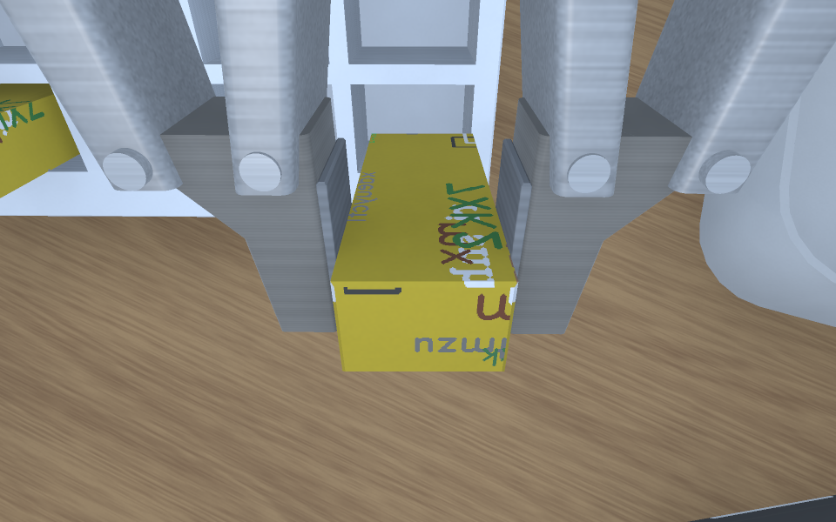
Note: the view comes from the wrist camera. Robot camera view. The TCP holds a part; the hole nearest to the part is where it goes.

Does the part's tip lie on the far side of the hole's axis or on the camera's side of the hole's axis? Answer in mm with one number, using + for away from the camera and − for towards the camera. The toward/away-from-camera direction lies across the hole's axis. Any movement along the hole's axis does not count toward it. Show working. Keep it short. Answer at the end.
Tip at [421, 165], hole at [412, 131]
Gap along the axis ≈ 12.0 mm
Pushed straight in, it lands at [422, 148]
Its miss has a component of 16.4 px away from the camera
Scale that way ≈ 3.77 px/mm
Offset = 16.4 / 3.77 = 4.4 mm
Answer: 4.4
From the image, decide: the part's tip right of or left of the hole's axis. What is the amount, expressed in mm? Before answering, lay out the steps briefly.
Tip at [421, 165], hole at [412, 131]
Gap along the axis ≈ 12.0 mm
Pushed straight in, it lands at [422, 148]
Its miss has a component of 10.3 px right
Scale that way ≈ 3.84 px/mm
Offset = 10.3 / 3.84 = 2.7 mm
Answer: Right, 2.7 mm
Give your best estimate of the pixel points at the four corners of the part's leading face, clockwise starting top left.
[374, 134], [470, 134], [466, 193], [377, 193]
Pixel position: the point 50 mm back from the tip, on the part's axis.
[423, 293]
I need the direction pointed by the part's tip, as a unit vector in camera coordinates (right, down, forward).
[0.00, -0.56, 0.83]
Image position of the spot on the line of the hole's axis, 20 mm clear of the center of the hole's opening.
[410, 160]
